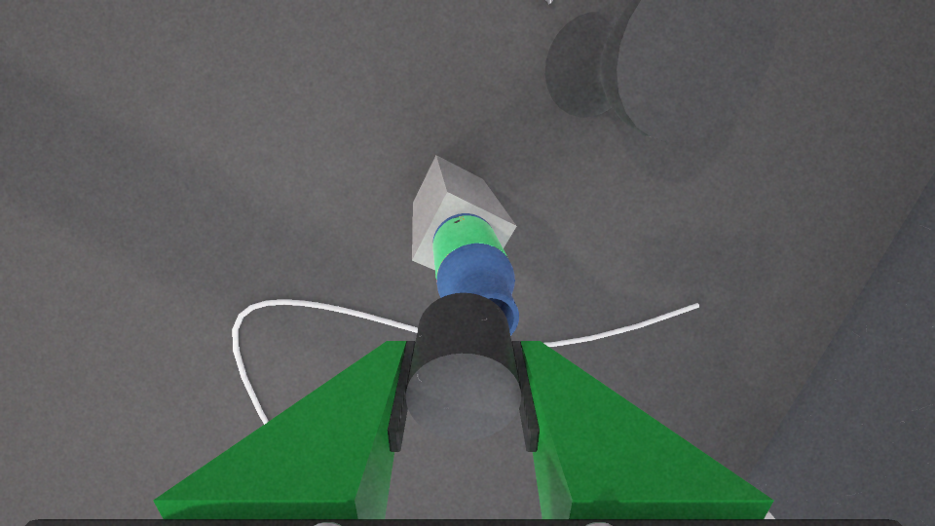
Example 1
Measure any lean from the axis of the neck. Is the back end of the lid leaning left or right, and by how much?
Left, 6°

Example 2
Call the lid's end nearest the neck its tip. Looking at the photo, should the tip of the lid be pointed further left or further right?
It should be pointed further left.

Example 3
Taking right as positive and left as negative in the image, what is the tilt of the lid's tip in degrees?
6°

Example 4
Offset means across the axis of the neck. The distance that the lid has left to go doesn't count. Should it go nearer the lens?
No

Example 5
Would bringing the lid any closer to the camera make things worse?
Yes

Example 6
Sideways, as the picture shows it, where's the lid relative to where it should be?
Too far left

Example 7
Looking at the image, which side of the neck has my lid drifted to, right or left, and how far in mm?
Left, 8.1 mm

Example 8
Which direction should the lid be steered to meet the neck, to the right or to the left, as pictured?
It should be steered to the right.
